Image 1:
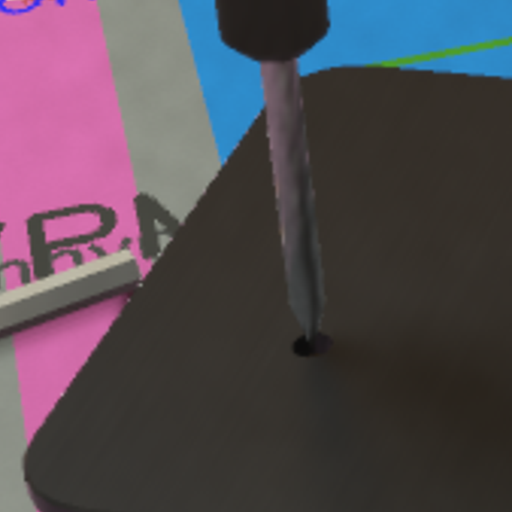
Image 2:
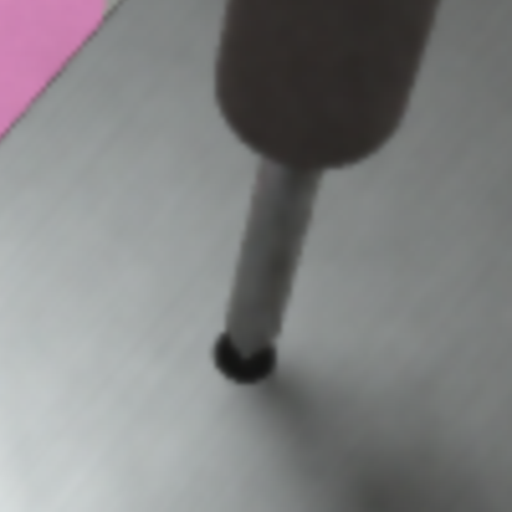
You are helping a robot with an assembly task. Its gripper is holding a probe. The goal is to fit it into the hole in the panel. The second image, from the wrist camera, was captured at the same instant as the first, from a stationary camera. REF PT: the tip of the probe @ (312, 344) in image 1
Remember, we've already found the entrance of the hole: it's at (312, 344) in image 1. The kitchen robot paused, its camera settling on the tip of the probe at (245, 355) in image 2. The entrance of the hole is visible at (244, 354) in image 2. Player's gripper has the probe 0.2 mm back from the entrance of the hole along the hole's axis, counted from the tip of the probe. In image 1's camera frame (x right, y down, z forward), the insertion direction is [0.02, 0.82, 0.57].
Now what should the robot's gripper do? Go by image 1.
Swing the probe's upper end 2.4° to the left, pivoting on its bottom. Then guide it straight in.
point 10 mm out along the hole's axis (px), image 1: (299, 271)
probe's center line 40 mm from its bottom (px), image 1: (274, 26)
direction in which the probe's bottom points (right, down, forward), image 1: [-0.02, 0.83, 0.55]
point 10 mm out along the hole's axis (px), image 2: (252, 295)
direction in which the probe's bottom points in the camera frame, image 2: [0.00, 0.40, 0.92]
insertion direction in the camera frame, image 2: [0.04, 0.40, 0.92]
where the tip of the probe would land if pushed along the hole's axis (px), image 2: (245, 356)
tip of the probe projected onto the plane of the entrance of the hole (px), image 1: (312, 345)
